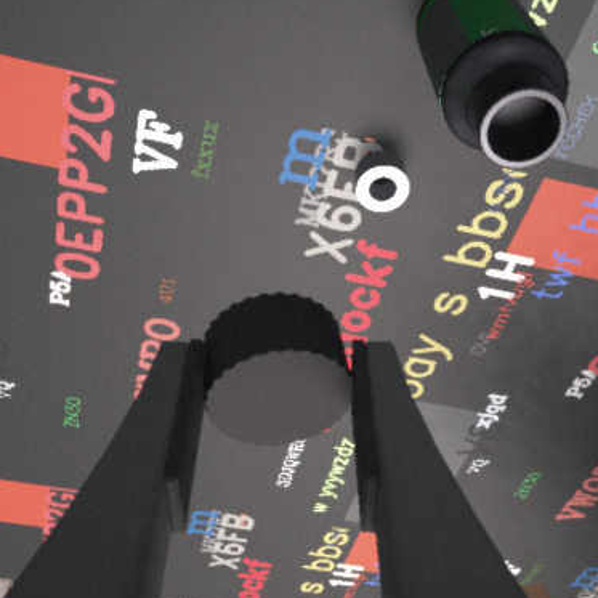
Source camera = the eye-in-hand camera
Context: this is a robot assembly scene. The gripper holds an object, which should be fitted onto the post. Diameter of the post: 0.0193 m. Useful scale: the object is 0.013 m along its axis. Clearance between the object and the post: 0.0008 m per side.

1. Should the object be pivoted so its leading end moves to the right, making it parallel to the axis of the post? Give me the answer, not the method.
yes

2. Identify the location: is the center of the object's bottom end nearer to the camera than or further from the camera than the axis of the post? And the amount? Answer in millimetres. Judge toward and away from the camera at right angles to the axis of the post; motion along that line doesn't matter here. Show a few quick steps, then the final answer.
Leading end at [271, 343], post at [523, 130]
Gap along the axis ≈ 45.8 mm
Pushed straight on, it lands at [278, 208]
Its miss has a component of 22.3 px further from the camera
Scale that way ≈ 3.84 px/mm
Offset = 22.3 / 3.84 = 5.8 mm
=> 5.8 mm further
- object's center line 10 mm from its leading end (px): [278, 385]
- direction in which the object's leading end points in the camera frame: [-0.14, -0.65, 0.75]
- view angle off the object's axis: 47°
